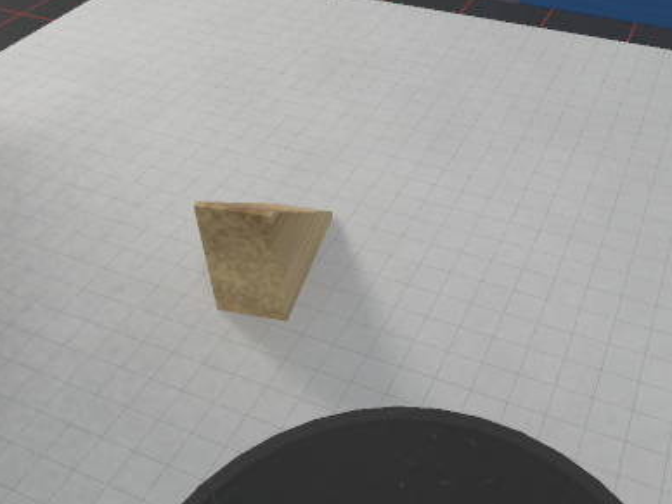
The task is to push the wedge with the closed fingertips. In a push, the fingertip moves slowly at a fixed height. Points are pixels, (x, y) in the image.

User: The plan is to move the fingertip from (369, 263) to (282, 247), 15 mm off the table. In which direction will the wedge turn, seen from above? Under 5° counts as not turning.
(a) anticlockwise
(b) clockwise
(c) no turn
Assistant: c
